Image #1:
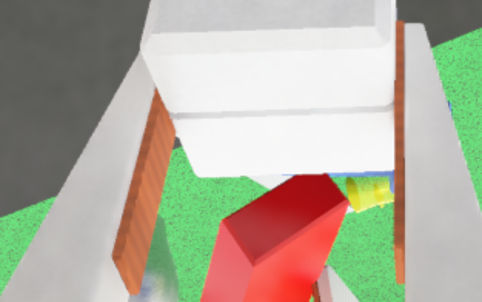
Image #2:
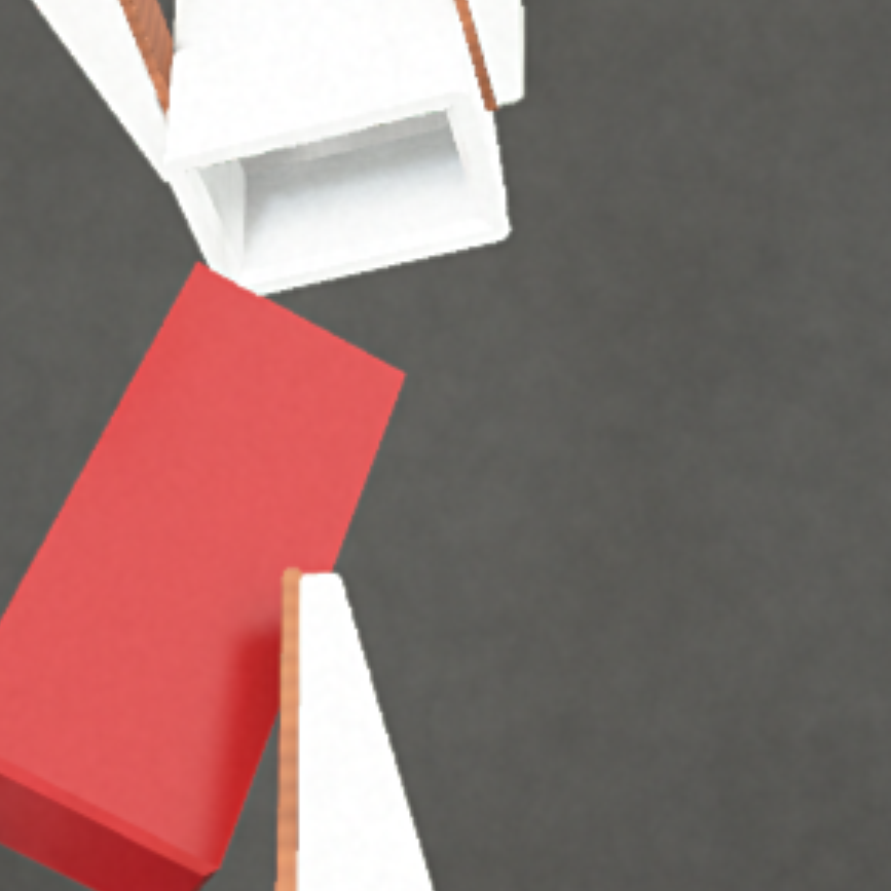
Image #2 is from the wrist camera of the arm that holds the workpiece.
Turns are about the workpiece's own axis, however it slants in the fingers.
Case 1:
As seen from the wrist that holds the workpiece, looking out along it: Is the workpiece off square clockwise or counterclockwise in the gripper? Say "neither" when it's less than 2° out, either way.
clockwise
